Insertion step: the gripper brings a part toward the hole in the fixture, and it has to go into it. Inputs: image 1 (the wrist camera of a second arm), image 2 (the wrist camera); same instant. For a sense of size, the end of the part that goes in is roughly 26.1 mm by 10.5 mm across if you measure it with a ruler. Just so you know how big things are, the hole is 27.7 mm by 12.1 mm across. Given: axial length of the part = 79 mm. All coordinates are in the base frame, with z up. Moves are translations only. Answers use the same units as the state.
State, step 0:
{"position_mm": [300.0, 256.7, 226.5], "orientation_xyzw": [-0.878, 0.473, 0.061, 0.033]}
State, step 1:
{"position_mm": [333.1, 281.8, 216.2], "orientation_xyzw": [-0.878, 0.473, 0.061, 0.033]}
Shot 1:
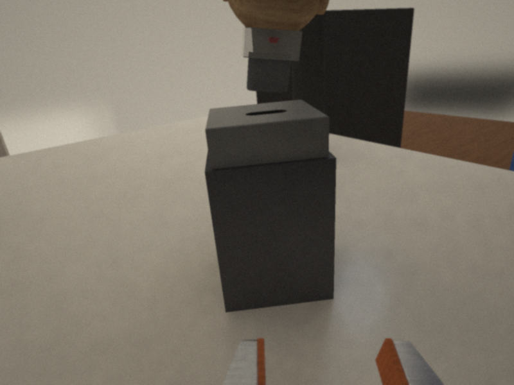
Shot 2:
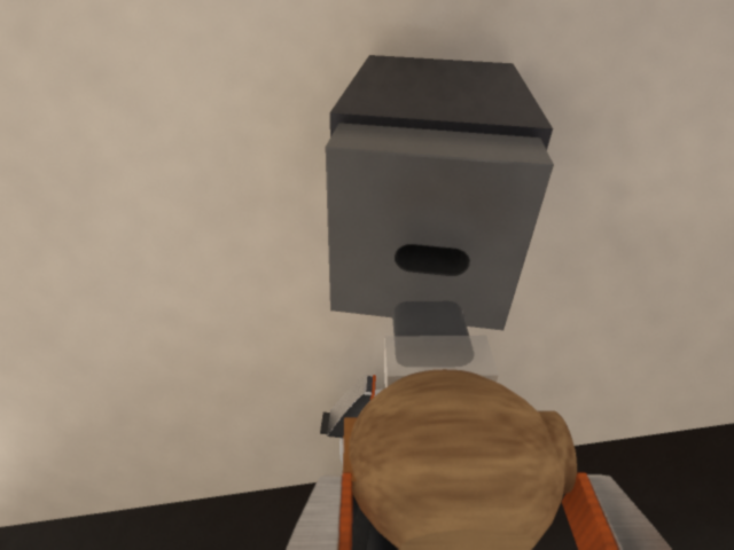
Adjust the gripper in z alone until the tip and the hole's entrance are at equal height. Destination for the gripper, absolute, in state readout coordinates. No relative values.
[333.1, 281.8, 200.4]
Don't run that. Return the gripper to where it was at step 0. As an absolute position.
[300.0, 256.7, 226.5]
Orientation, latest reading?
[-0.878, 0.473, 0.061, 0.033]
